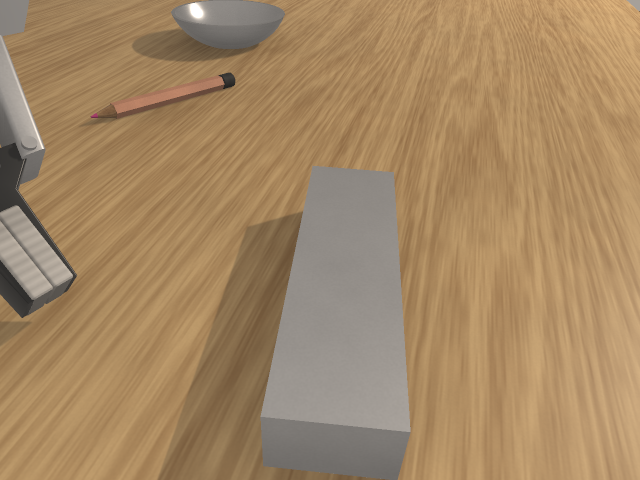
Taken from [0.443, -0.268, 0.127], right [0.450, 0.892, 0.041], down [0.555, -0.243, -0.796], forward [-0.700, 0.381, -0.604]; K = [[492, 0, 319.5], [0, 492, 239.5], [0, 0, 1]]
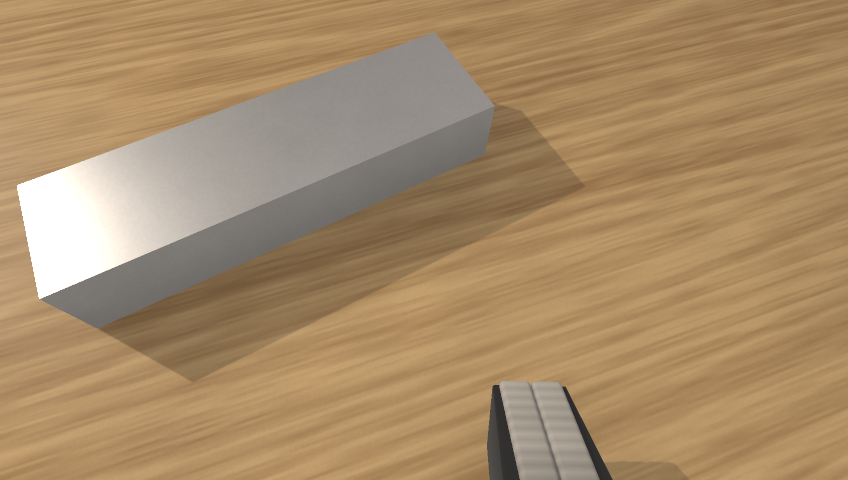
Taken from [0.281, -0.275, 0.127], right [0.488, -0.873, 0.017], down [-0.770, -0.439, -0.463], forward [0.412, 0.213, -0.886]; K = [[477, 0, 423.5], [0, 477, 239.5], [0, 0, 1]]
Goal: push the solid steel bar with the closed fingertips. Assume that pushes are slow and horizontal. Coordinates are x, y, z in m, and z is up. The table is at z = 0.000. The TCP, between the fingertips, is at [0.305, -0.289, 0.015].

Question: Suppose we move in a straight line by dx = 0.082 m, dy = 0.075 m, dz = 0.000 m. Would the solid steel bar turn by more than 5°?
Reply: Yes

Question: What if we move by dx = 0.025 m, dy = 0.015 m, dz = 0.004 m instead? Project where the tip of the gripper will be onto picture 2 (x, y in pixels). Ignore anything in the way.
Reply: [515, 288]

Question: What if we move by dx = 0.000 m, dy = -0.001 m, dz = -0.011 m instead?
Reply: [521, 427]
